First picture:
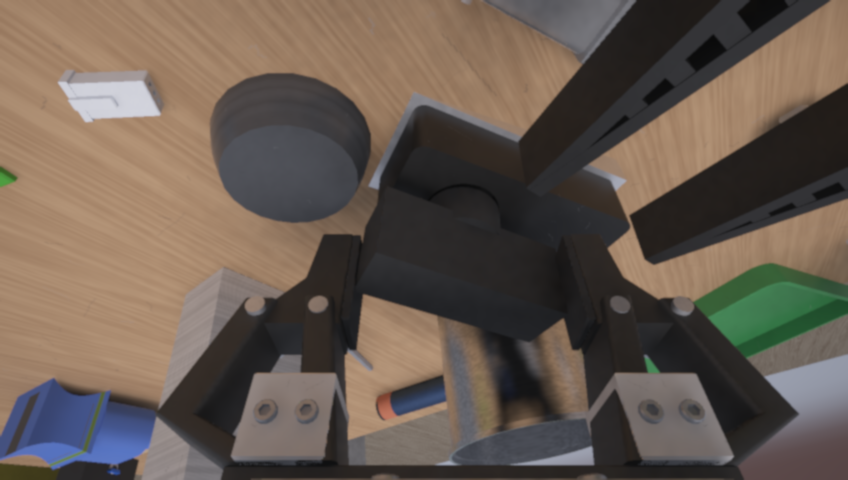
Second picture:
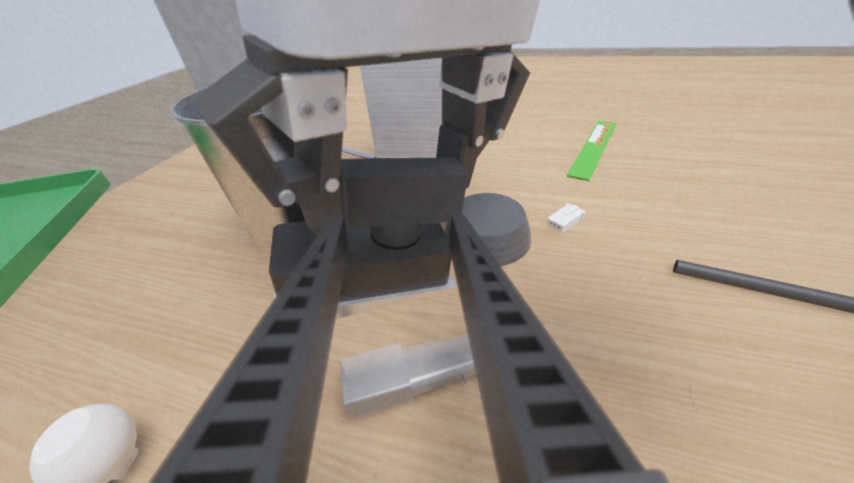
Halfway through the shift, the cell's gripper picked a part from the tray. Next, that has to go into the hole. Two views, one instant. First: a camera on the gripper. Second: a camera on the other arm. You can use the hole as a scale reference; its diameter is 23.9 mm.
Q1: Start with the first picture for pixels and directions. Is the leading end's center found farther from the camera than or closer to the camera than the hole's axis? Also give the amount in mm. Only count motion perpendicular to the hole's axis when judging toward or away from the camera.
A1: 0 mm

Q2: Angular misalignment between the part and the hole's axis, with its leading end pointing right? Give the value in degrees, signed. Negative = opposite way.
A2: 3
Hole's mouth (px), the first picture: [461, 211]
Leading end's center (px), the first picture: [461, 213]
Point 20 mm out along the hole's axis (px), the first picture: [465, 260]
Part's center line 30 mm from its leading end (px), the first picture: [461, 291]
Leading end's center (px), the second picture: [395, 232]
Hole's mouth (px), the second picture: [395, 233]
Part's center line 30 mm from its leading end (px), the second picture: [399, 174]
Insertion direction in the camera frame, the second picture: [-0.07, 0.78, 0.62]
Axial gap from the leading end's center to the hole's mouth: 1 mm
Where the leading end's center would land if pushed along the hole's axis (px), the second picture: [395, 233]
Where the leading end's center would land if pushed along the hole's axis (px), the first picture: [461, 212]

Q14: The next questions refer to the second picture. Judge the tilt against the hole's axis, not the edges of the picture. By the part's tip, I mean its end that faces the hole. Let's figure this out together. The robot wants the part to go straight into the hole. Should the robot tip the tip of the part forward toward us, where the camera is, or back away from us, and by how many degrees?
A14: Back away from us, 2 degrees.

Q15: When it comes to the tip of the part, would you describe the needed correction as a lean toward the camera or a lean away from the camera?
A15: Away
